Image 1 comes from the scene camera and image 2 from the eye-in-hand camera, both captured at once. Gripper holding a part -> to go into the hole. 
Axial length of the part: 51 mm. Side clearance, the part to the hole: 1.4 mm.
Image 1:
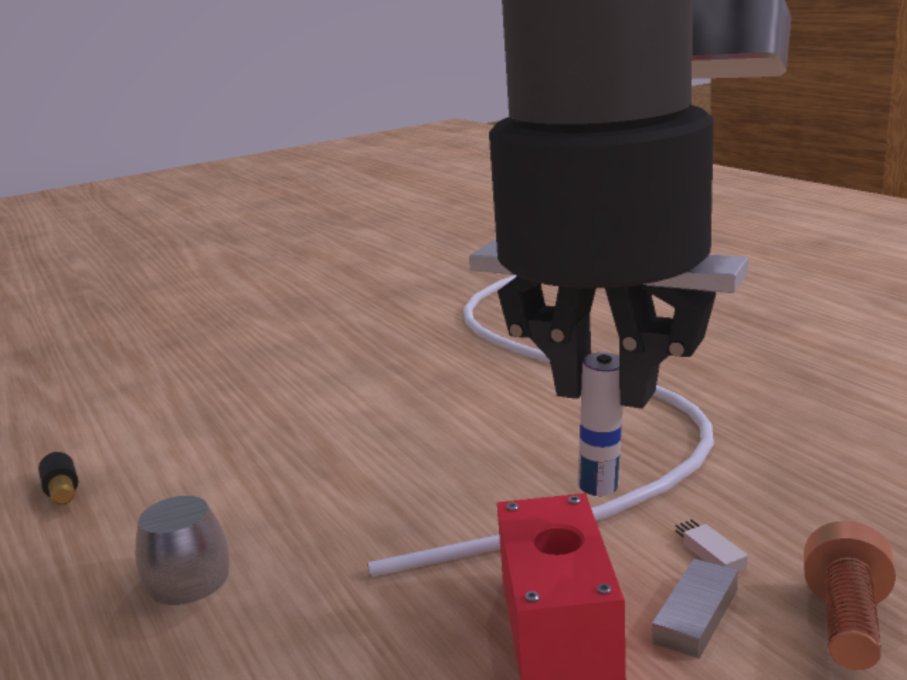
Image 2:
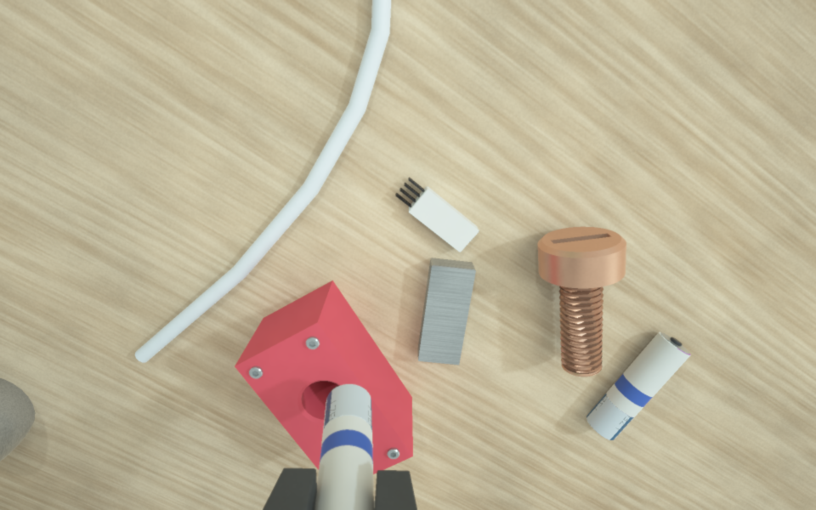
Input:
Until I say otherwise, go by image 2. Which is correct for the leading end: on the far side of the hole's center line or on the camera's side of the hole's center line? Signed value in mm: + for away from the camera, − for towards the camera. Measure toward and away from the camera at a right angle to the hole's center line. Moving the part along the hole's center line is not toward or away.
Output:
-15.2
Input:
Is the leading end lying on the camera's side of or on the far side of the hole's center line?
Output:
Camera's side
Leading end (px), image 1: (597, 485)
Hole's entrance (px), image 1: (557, 538)
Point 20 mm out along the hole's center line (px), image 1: (554, 490)
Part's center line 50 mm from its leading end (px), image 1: (604, 360)
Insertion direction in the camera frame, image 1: [0.08, 0.92, 0.37]
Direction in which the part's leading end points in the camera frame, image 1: [0.02, 0.90, 0.43]
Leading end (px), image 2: (348, 401)
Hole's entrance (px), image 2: (324, 402)
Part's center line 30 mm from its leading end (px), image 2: (345, 476)
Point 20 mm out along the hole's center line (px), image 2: (314, 442)
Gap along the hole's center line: 16.8 mm
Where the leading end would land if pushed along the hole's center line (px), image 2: (354, 371)
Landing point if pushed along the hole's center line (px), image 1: (598, 525)
